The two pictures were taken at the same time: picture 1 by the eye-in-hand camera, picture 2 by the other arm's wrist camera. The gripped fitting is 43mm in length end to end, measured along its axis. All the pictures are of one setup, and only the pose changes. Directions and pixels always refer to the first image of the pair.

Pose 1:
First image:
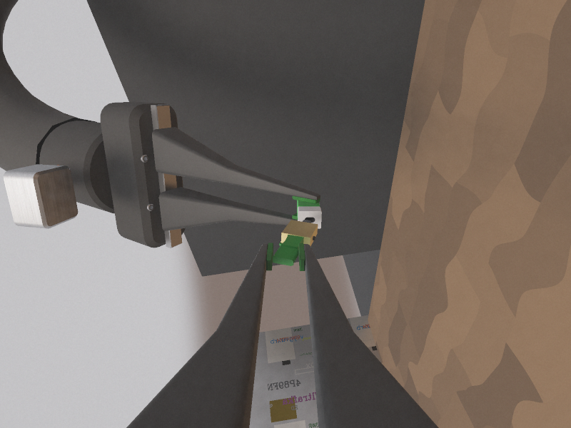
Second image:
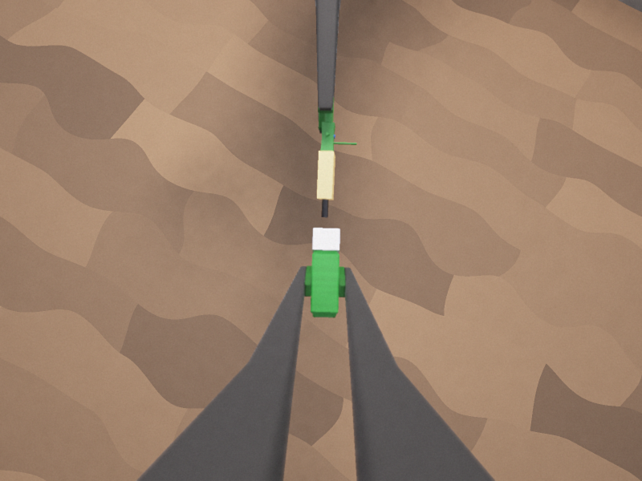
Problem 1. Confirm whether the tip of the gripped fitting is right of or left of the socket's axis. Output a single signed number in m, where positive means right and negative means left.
-0.001
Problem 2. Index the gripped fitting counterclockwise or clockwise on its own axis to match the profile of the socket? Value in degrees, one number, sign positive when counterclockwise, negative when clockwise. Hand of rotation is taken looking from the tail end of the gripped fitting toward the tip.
3
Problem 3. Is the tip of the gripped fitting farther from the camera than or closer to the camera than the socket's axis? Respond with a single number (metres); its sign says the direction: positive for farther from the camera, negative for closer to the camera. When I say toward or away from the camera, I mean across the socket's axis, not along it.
-0.001
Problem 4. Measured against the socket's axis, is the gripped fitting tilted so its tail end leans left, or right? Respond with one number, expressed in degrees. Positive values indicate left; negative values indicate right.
16

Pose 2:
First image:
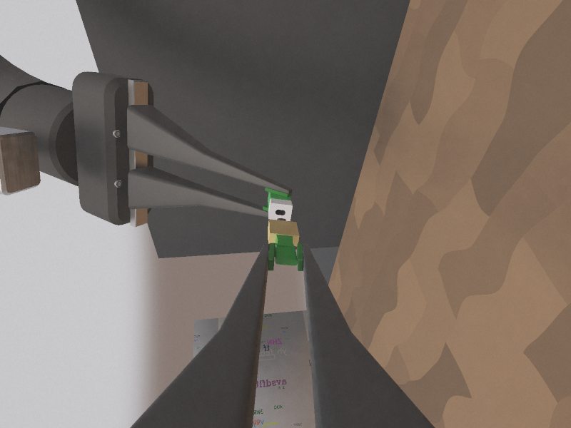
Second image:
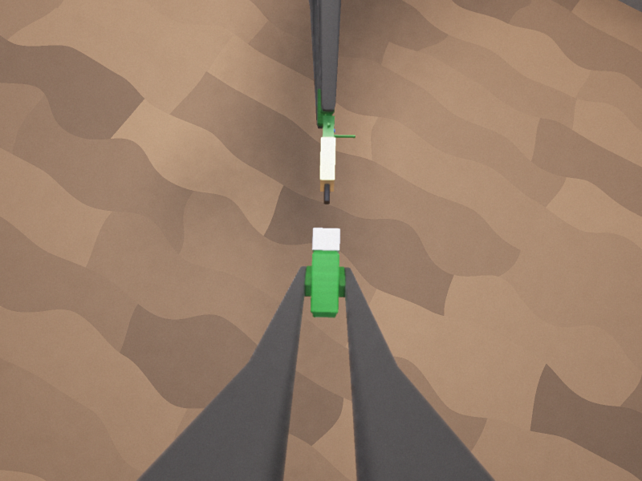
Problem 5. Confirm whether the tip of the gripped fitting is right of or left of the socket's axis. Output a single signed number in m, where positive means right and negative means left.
0.000
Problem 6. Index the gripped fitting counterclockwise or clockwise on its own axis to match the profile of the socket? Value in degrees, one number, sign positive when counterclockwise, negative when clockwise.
0
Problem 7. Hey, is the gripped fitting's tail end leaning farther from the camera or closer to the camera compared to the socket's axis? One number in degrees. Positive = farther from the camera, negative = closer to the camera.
0
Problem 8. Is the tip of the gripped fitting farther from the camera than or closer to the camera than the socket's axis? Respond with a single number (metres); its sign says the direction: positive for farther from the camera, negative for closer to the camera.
0.000
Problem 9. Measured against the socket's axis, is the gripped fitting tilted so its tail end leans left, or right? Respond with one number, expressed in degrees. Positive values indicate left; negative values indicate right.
0

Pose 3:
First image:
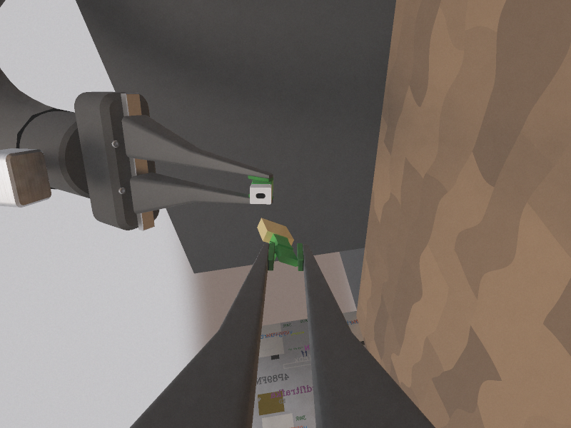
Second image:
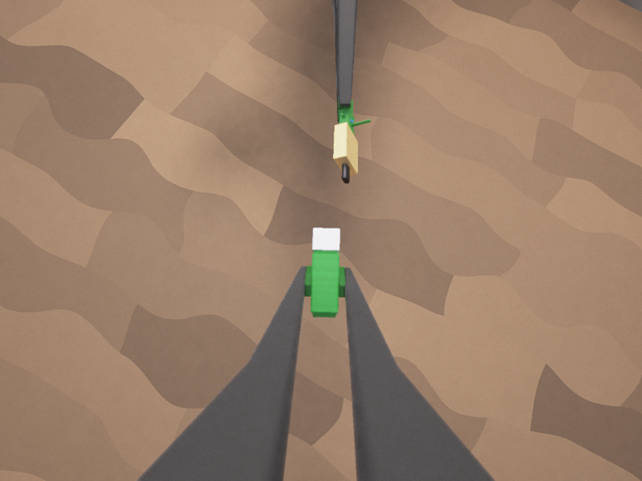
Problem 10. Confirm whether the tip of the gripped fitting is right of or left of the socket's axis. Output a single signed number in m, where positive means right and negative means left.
0.007
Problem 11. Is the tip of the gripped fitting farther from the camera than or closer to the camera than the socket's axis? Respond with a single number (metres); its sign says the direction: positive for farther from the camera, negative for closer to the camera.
0.006
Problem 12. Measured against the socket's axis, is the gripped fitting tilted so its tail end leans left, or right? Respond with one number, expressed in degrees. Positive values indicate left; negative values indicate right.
-13

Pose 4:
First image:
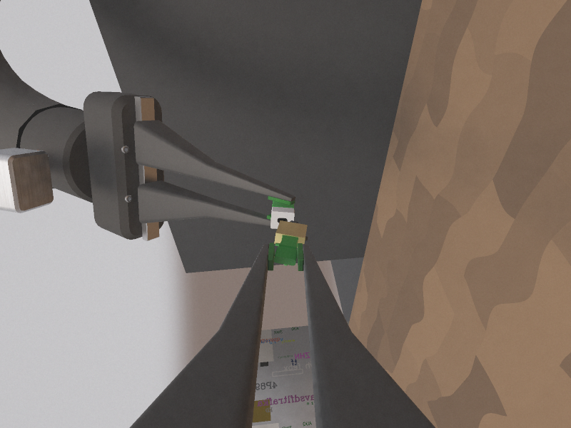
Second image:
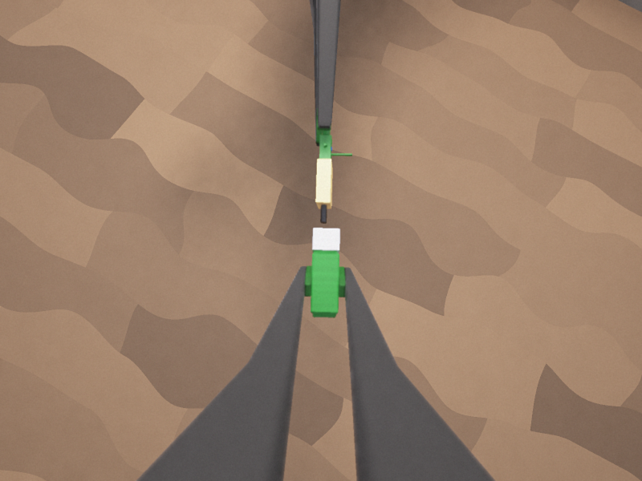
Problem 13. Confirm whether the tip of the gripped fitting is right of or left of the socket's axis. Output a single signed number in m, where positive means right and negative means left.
0.006
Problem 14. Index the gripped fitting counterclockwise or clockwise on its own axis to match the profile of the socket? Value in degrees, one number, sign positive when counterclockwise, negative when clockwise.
3
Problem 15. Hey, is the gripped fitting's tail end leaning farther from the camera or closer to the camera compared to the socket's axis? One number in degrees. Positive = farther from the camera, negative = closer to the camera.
0
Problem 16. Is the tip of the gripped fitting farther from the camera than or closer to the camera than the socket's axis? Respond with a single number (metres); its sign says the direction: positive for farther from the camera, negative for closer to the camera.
-0.001
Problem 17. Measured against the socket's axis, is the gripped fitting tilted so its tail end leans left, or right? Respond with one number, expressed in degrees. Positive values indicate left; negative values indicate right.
6

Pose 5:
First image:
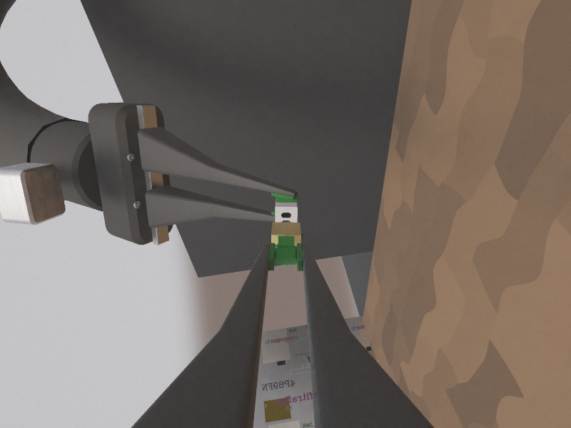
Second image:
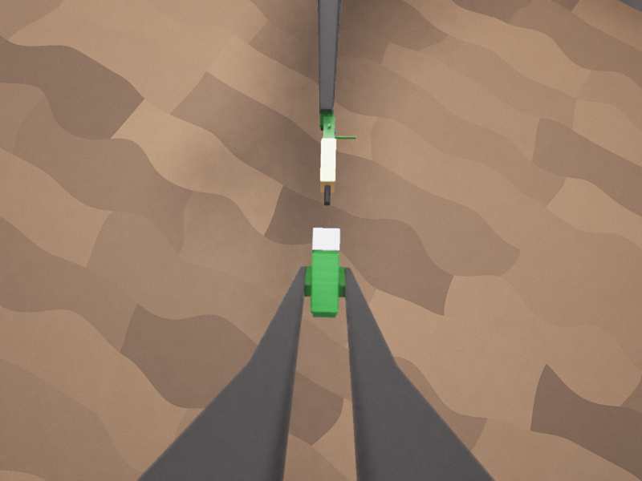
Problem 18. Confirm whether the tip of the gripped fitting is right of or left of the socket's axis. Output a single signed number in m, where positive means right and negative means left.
0.000
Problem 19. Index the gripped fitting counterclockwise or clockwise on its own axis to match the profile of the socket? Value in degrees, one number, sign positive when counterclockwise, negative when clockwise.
0
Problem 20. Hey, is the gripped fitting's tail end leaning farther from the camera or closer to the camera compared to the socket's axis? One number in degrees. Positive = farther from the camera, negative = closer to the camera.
0
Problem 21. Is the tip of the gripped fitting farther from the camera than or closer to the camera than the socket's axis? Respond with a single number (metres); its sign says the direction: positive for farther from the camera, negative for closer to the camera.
0.000
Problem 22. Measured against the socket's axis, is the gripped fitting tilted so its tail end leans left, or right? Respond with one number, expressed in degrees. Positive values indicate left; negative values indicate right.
0

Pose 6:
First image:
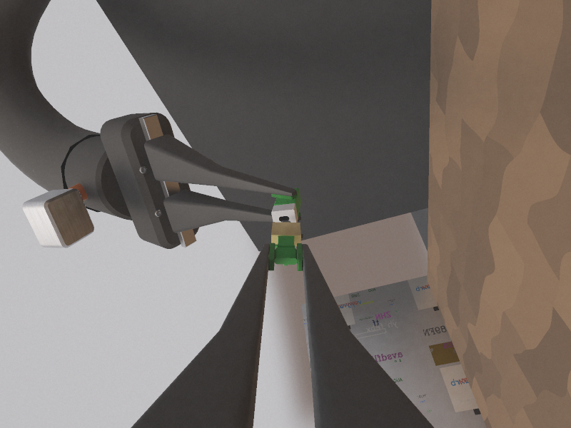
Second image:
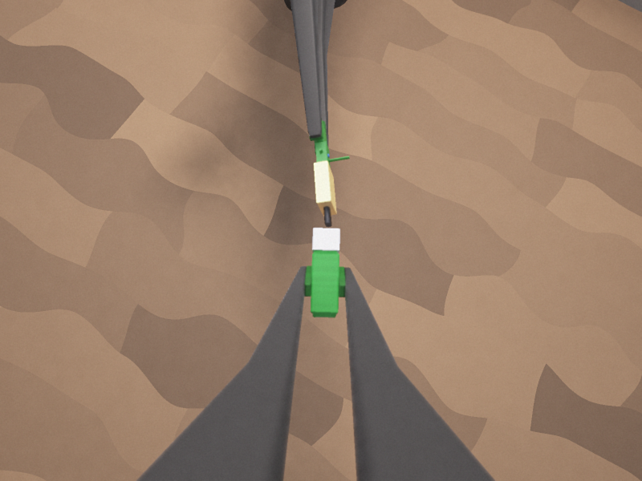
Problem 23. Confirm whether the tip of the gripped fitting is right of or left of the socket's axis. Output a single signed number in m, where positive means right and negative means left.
0.001
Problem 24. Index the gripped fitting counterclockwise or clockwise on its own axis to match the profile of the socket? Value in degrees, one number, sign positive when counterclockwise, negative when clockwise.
11
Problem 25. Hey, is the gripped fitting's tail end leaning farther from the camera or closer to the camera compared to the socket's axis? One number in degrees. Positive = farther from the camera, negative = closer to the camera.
-8
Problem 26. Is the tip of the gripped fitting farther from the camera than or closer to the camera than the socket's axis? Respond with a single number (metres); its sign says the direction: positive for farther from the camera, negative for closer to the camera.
0.000
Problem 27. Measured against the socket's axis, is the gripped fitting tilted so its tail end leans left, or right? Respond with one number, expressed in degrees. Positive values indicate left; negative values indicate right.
-5
